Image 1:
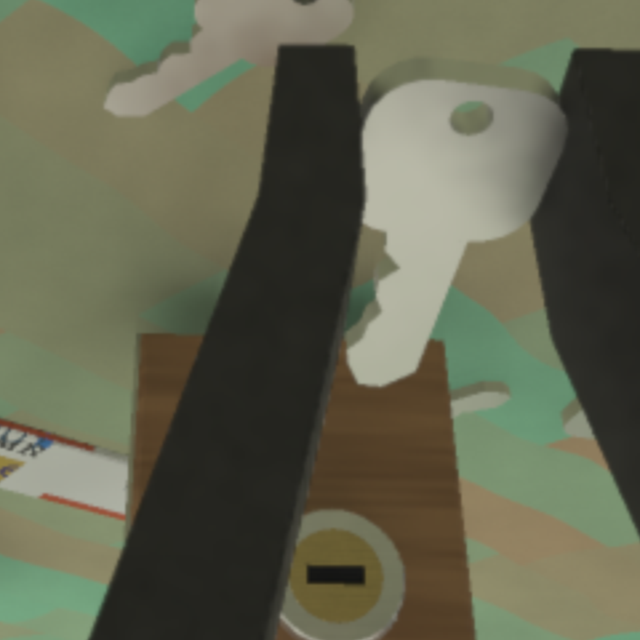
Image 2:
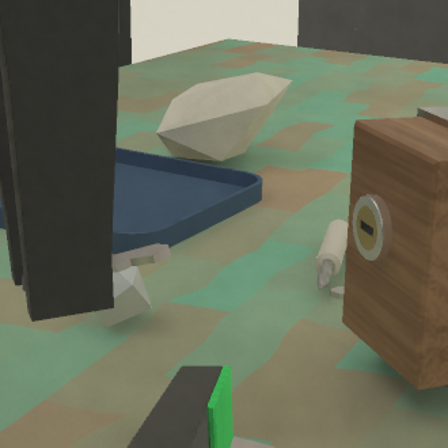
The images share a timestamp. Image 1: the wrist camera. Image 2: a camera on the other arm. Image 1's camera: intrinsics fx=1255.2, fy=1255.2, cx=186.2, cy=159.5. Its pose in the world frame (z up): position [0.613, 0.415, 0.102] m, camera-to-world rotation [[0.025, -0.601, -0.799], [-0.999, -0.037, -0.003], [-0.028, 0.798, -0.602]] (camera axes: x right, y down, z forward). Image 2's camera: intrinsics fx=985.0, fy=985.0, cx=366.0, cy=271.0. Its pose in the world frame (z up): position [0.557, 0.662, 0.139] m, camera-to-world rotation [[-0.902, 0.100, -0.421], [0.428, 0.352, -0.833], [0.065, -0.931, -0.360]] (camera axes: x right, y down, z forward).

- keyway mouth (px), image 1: (335, 574)
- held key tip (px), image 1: (368, 376)
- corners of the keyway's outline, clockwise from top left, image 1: (305, 564), (364, 566), (365, 585), (306, 583)
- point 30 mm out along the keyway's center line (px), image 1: (354, 499)
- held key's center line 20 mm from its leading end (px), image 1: (415, 248)
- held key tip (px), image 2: (169, 250)
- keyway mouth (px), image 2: (366, 228)
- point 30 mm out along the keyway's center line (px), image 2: (281, 237)
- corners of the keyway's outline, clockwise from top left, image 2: (360, 219), (373, 228), (372, 236), (360, 228)
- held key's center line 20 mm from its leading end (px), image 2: (101, 268)
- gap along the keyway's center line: 66.5 mm
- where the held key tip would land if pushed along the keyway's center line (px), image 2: (369, 229)
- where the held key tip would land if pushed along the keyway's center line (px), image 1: (322, 577)

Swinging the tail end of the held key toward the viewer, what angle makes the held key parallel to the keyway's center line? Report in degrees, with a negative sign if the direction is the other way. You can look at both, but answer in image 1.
15

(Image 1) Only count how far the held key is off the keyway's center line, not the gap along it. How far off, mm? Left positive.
1.9 mm

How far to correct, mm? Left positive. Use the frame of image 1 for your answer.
-1.9 mm

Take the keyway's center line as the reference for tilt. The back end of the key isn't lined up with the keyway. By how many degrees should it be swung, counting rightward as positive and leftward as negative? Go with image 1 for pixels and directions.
-5°

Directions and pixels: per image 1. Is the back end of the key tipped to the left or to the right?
right

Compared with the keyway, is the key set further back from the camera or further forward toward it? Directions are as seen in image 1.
Further forward

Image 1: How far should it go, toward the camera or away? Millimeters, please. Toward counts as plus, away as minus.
-0.9 mm
